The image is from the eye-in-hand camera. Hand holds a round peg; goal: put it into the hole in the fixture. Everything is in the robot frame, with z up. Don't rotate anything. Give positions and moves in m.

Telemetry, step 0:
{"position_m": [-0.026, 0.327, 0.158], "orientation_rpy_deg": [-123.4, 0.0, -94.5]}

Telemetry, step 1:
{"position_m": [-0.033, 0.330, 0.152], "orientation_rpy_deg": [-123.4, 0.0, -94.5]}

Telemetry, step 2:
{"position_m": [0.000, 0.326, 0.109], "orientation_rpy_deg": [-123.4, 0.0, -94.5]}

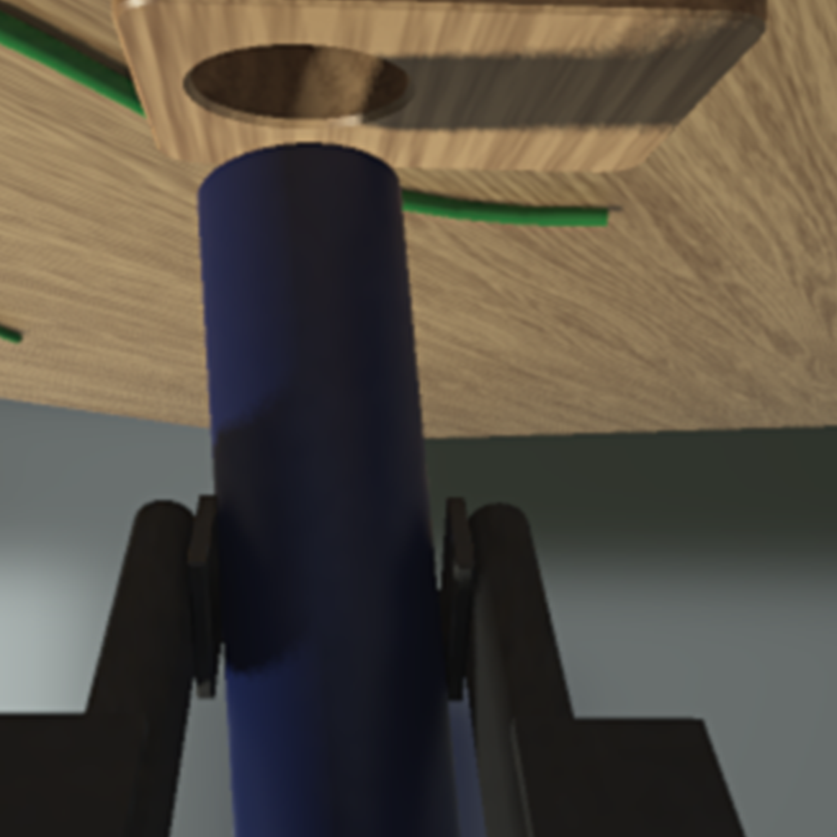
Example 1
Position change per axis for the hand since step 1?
[0.033, -0.004, -0.043]
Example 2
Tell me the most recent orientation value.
[-123.4, 0.0, -94.5]
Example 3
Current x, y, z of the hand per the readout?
[0.000, 0.326, 0.109]
